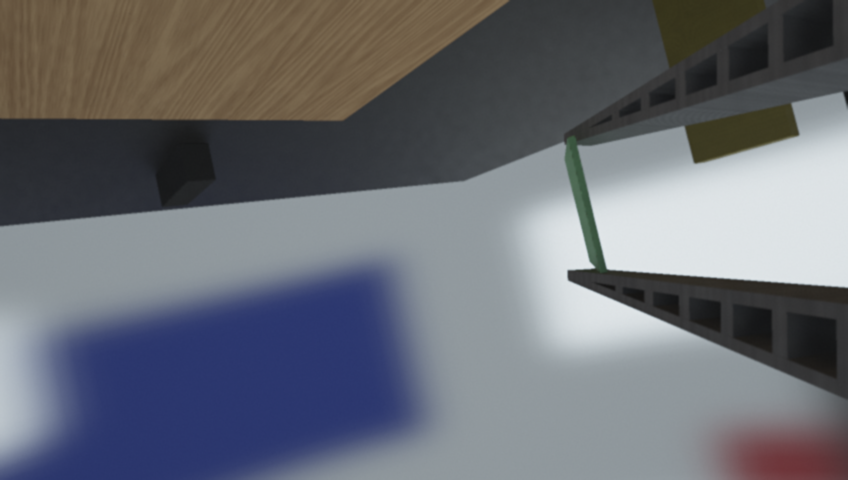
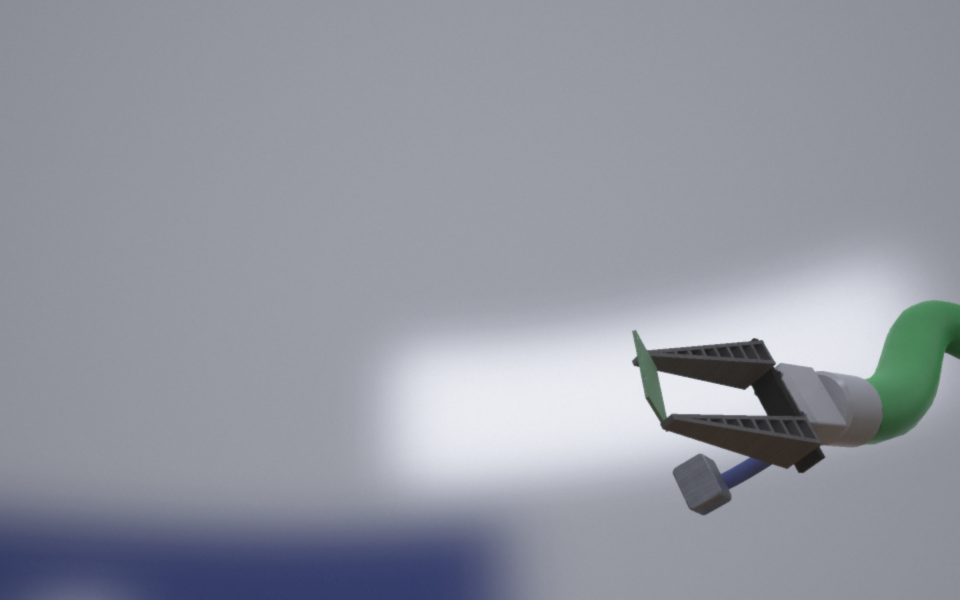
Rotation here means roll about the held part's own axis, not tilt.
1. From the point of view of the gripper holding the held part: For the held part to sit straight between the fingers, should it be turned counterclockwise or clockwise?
clockwise

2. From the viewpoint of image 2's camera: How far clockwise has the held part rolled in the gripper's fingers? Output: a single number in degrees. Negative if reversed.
12

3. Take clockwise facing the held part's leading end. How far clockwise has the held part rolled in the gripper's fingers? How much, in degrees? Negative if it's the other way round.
12
